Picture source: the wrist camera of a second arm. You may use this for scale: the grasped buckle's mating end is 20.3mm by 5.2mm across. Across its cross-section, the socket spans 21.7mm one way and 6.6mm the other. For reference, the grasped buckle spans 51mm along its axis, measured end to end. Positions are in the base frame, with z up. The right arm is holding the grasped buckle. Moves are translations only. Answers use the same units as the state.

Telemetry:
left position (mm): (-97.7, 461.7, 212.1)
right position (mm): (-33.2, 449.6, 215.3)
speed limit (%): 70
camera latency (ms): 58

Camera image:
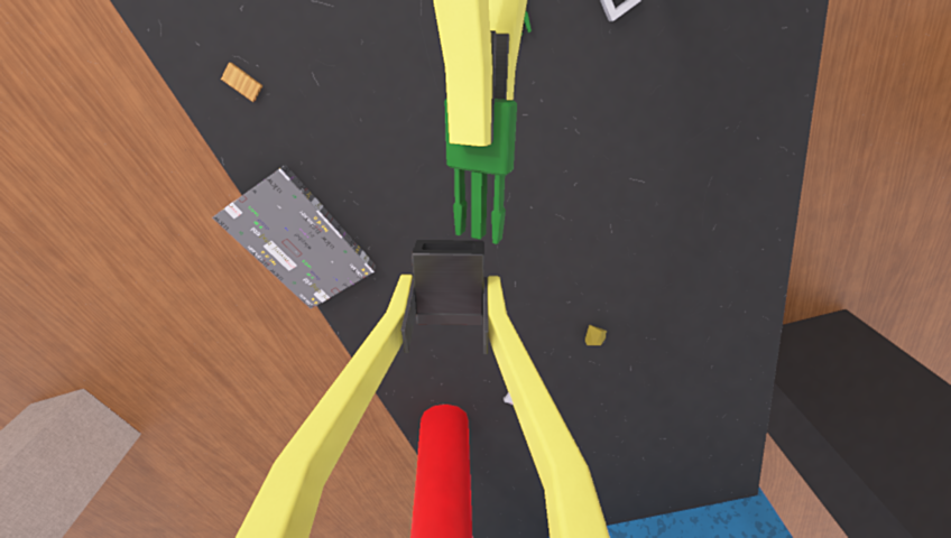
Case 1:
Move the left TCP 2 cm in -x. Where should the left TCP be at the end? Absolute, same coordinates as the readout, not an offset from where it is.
(-117.7, 461.7, 212.1)
